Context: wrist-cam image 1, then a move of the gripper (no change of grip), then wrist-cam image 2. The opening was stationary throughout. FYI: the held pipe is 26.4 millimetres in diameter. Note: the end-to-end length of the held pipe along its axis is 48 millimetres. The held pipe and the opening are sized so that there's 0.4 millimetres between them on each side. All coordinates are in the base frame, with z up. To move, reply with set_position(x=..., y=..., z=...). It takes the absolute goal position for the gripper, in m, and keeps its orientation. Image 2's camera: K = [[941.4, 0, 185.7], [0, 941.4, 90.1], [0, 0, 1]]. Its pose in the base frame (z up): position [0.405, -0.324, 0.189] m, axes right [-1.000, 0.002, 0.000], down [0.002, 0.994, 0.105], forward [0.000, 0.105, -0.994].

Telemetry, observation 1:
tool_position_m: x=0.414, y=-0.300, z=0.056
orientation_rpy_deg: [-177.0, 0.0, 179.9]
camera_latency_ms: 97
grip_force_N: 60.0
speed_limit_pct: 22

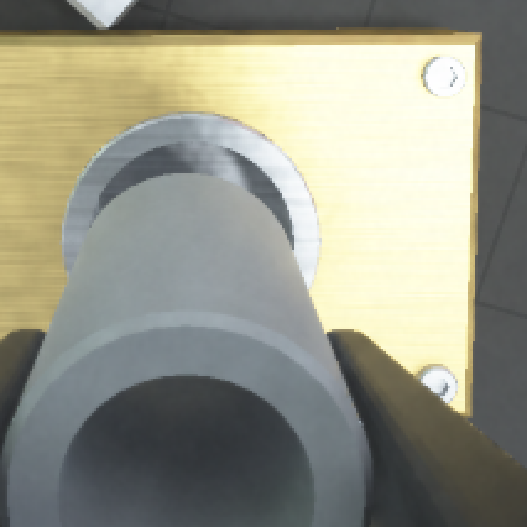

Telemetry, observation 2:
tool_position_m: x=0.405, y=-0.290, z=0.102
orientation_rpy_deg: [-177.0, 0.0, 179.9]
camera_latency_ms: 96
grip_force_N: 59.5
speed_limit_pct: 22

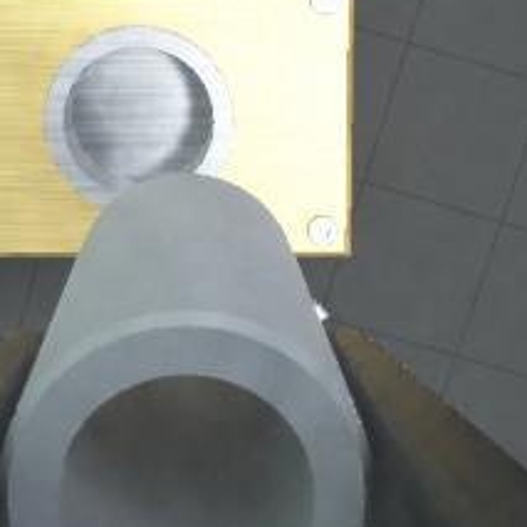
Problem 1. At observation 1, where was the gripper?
x=0.414, y=-0.300, z=0.056

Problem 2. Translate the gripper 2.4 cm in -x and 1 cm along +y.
set_position(x=0.381, y=-0.280, z=0.102)
